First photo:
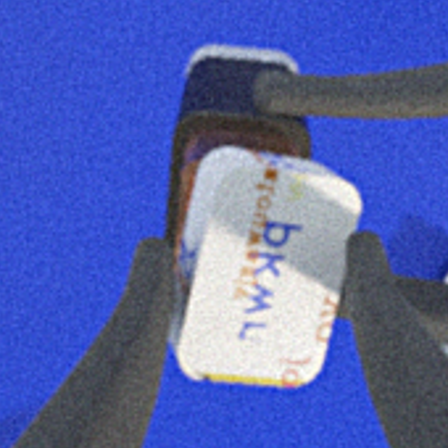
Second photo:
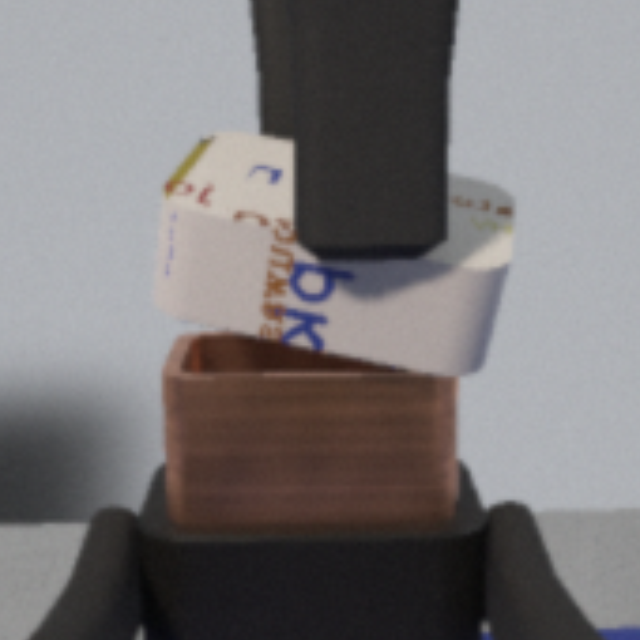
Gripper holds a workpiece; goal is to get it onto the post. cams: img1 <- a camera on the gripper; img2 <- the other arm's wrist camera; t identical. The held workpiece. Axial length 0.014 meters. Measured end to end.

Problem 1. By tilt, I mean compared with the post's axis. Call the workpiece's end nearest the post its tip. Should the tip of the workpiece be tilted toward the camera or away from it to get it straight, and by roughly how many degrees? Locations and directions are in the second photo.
Toward the camera, 16°

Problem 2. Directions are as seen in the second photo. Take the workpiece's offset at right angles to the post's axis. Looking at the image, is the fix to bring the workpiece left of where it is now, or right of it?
The fix is to bring it left.

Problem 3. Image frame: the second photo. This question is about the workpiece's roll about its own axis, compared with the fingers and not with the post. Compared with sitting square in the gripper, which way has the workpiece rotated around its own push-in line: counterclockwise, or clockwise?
It has rotated clockwise, by 15 degrees.

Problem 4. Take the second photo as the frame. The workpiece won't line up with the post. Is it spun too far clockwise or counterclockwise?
It's spun 9° too far clockwise.

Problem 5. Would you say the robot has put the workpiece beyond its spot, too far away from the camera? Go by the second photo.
No

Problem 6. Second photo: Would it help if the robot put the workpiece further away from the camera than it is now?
Yes

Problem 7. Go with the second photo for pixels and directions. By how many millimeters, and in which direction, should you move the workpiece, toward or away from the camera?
3 mm away from the camera

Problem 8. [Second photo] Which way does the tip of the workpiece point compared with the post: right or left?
Left

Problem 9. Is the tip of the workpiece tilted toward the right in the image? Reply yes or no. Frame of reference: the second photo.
no
